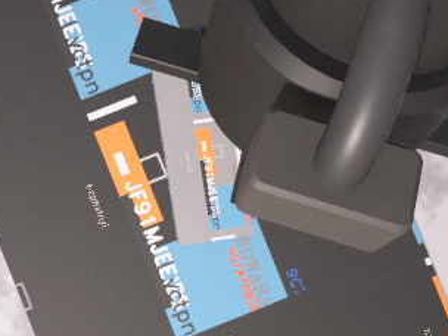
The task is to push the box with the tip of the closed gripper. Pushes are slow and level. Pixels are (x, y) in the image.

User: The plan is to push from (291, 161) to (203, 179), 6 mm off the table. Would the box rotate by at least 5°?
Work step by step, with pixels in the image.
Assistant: In the image, it goes mostly left.
The center of mass is at (200, 152).
The push's line passes below the center of mass.
Pushing left, below the center of mass, turns it clockwise.
Answer: Yes
